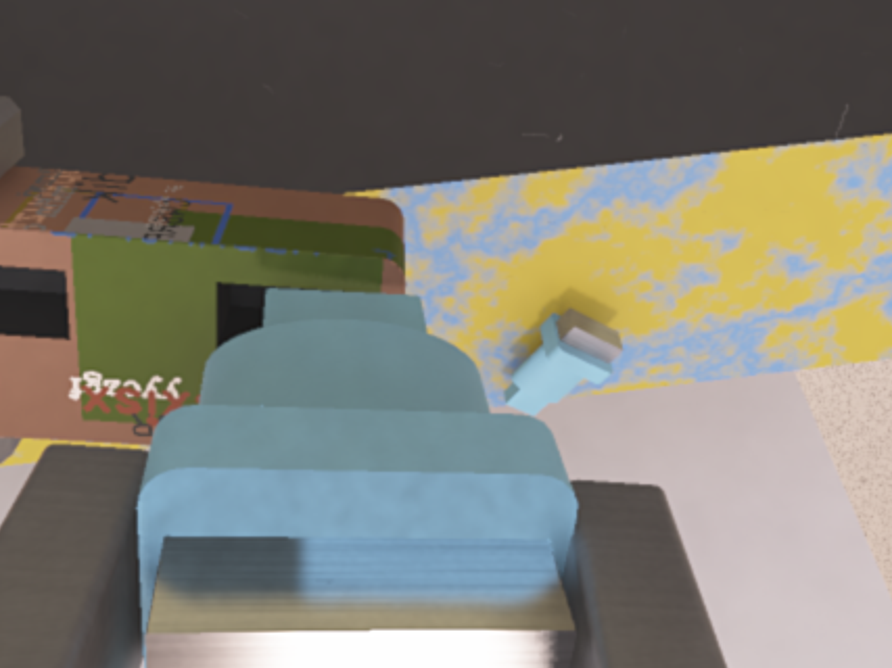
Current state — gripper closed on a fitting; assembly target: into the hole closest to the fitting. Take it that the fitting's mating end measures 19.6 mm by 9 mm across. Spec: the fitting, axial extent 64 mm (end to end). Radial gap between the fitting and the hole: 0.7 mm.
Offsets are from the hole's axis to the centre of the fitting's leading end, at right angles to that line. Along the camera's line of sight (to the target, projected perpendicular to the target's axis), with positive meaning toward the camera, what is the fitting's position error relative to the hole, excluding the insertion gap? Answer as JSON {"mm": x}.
{"mm": 4.8}
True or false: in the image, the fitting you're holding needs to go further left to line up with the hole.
True
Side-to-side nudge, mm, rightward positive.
-6.3 mm
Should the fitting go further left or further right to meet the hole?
left
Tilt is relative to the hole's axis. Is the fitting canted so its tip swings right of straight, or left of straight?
Left
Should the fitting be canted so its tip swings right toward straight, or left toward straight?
Right
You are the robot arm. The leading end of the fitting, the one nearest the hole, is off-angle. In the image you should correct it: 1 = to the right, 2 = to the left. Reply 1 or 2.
1
